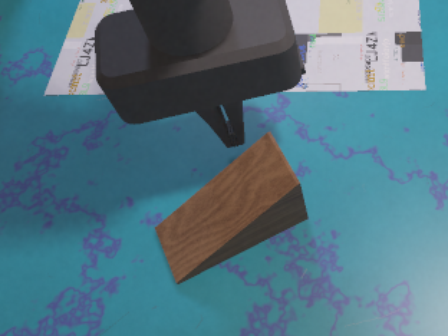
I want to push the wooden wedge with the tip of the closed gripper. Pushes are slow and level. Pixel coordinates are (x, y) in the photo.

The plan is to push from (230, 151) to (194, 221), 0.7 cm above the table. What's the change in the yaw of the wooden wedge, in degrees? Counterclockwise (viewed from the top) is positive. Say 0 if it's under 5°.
22
